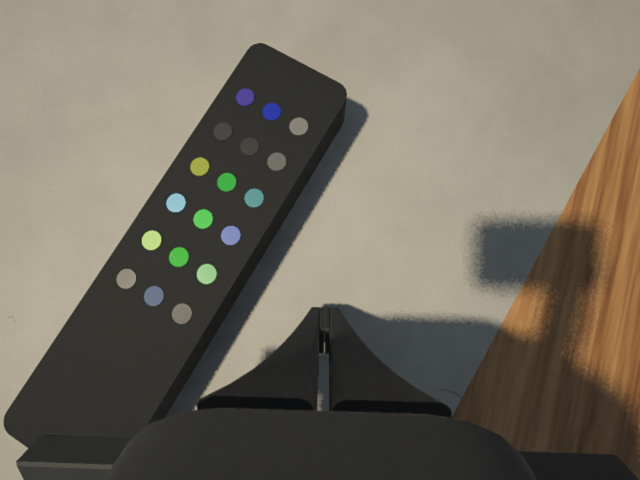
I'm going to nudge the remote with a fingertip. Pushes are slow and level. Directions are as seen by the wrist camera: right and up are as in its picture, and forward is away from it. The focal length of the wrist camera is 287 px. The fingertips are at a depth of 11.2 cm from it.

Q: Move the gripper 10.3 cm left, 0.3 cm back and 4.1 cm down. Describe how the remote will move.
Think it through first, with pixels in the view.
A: The push goes from (324, 317) to (53, 427).
In the view, it goes mostly left.
The center of mass is at (196, 249). Projected to the push's height, it's at (200, 250).
The push's line passes below the center of mass.
Pushing left, below the center of mass, turns it clockwise.
Answer: It slides, and turns clockwise by about 20° (seen from above).

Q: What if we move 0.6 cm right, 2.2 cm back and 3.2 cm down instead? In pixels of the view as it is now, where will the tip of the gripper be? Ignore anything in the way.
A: (344, 439)
